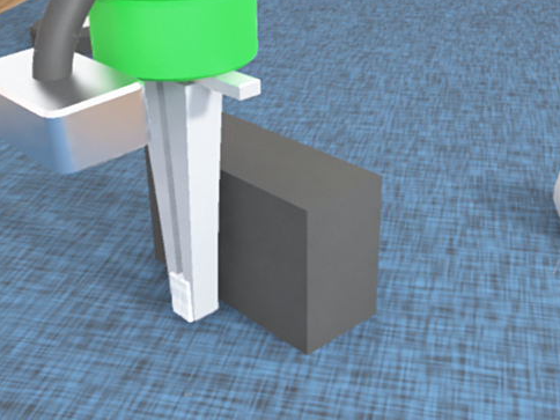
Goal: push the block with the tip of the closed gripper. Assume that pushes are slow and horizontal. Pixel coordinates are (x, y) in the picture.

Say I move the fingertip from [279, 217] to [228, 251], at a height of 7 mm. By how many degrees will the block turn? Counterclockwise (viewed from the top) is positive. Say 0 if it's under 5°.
21

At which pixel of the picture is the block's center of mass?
[257, 221]

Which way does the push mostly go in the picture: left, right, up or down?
left
